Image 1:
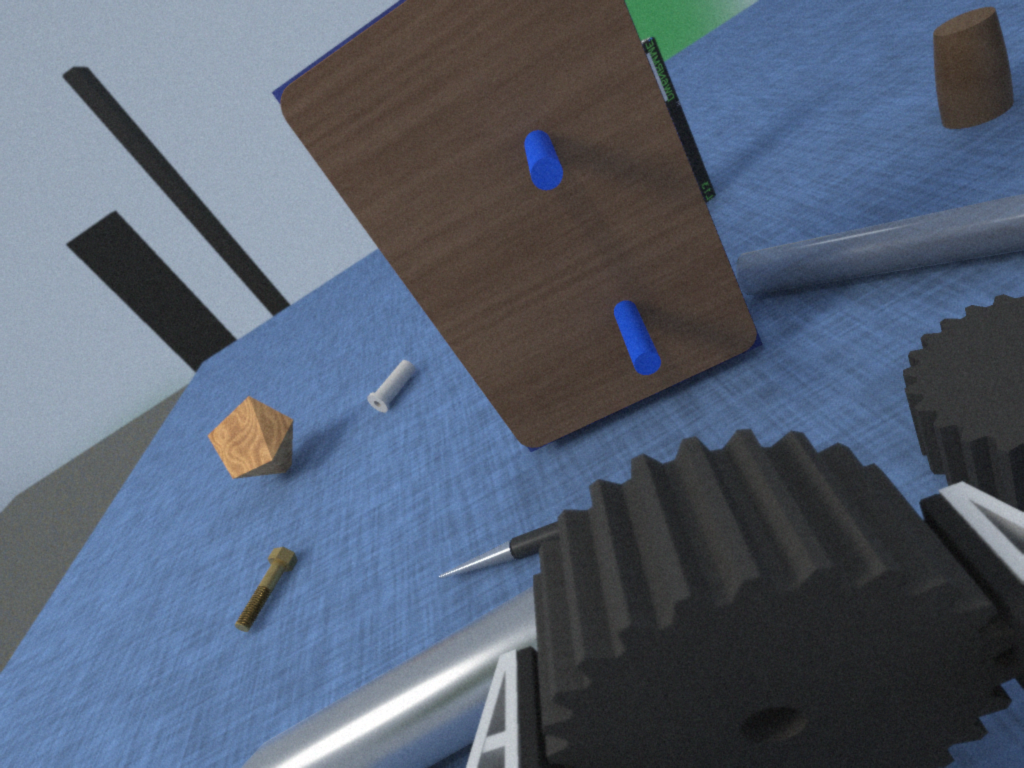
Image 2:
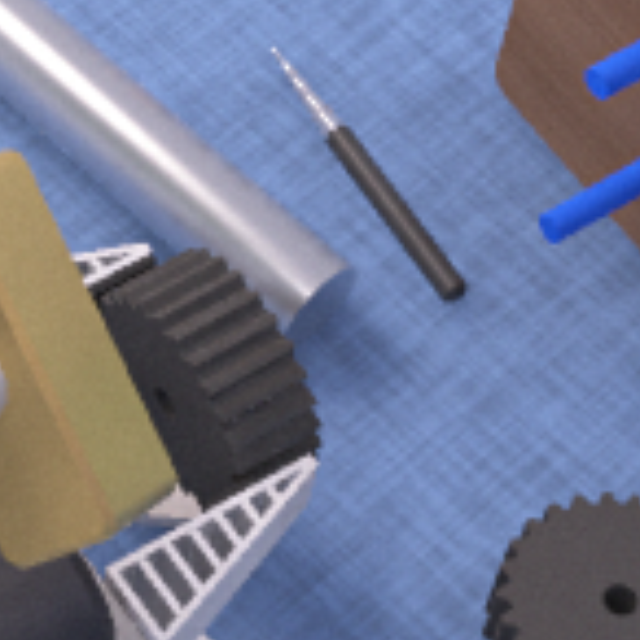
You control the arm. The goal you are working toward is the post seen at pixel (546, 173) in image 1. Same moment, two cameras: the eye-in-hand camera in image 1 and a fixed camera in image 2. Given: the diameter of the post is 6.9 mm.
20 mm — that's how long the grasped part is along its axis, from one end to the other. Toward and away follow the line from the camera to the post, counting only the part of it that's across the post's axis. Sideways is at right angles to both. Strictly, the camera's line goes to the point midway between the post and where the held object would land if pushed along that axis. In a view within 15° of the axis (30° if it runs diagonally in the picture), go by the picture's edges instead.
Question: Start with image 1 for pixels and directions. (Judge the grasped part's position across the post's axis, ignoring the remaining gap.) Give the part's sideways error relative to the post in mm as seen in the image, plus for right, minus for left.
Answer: +3.7 mm

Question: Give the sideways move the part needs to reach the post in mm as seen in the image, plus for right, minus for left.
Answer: -3.7 mm

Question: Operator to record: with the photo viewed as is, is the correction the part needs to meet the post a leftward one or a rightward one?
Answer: Leftward

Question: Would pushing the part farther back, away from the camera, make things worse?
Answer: Yes

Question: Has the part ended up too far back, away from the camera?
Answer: Yes

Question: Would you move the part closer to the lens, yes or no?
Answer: Yes
